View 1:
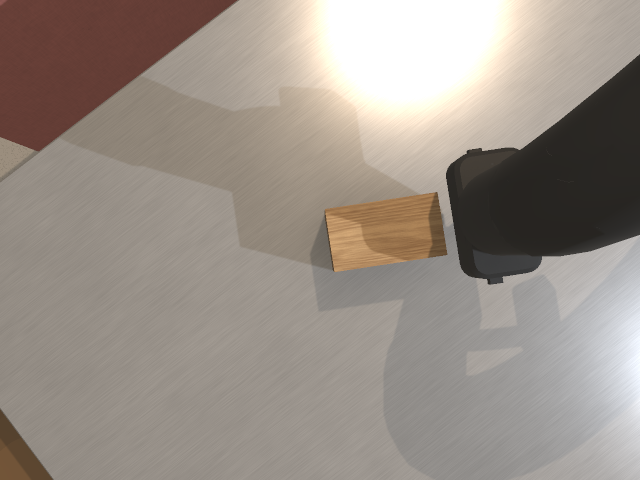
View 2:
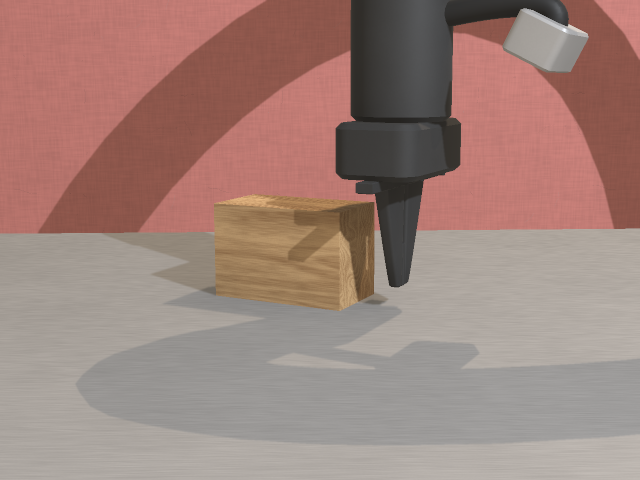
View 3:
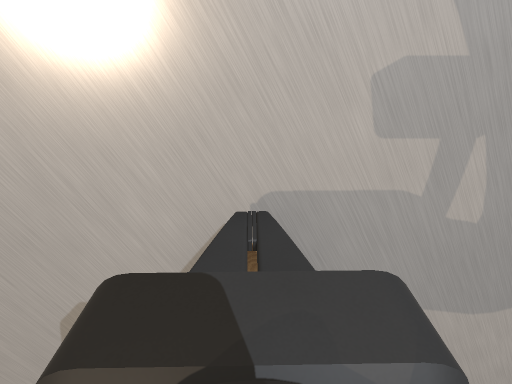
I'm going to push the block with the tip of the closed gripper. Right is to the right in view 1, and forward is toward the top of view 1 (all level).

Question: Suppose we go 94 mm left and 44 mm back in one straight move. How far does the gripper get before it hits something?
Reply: About 24 mm
